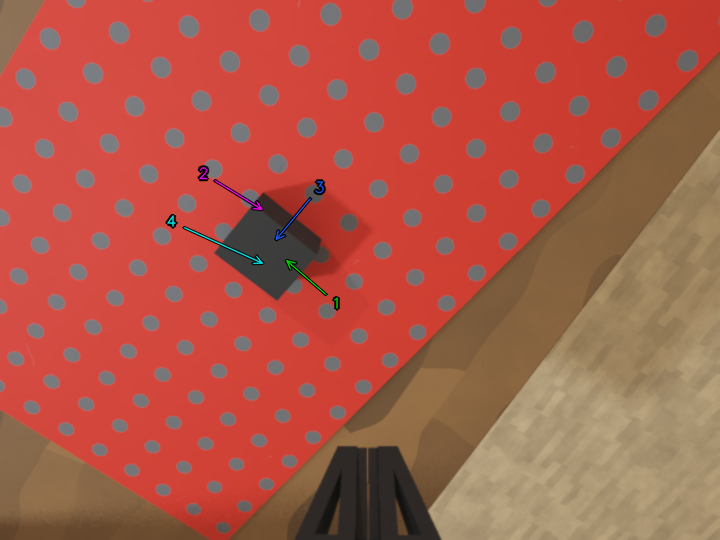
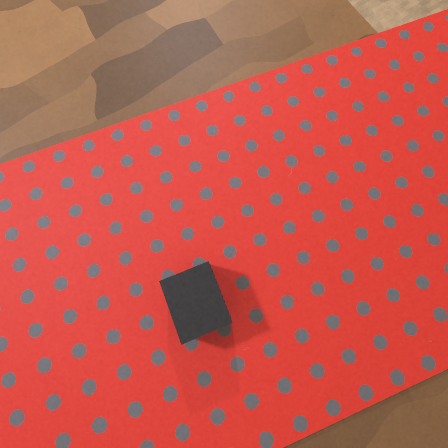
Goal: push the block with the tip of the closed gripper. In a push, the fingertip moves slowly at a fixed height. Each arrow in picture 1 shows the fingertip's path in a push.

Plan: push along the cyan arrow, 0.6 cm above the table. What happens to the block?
It slides, and turns counterclockwise by about 40° (seen from above).
